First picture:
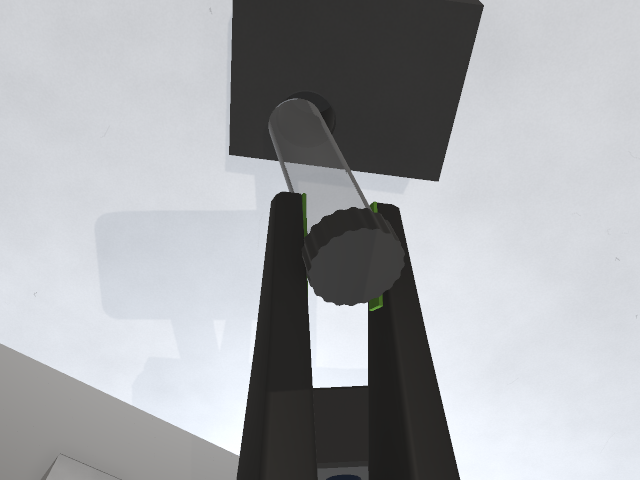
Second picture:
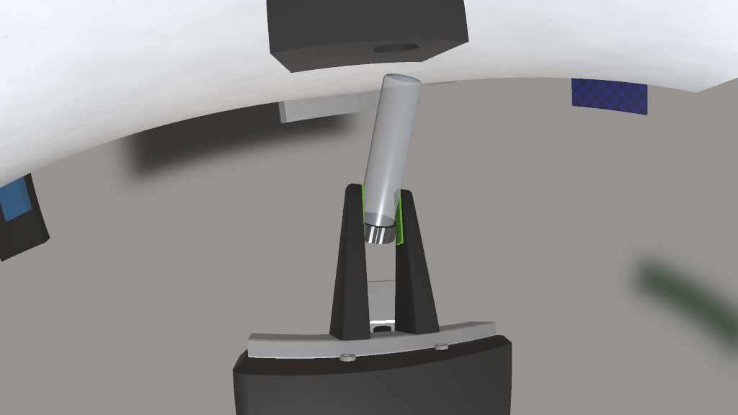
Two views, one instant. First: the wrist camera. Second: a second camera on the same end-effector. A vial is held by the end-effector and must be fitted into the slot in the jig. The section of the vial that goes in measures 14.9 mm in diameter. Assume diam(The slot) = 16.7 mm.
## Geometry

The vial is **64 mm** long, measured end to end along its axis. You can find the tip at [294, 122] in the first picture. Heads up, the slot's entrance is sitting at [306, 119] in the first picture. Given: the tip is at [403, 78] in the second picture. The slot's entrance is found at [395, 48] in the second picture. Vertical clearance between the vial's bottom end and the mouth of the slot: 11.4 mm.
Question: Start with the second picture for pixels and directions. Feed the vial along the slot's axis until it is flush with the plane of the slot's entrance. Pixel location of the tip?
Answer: [400, 49]

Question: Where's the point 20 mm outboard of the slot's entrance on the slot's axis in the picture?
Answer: [400, 100]

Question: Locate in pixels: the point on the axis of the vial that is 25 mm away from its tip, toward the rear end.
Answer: [391, 140]

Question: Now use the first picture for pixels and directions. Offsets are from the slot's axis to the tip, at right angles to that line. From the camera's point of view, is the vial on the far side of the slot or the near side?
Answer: The near side

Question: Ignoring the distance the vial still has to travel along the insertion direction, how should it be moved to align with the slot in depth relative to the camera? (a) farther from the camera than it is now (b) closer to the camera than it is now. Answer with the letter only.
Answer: a

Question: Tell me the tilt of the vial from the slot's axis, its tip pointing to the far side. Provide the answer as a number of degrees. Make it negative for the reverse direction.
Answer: 0.0

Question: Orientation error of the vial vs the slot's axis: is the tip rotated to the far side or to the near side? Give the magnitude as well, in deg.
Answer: 0.0°

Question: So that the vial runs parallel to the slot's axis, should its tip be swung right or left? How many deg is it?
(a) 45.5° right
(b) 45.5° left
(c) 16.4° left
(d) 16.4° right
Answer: d

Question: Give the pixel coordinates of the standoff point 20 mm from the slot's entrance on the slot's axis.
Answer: [300, 147]

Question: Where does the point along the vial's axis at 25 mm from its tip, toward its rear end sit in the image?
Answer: [313, 166]

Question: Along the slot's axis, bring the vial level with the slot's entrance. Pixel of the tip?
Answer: [298, 108]
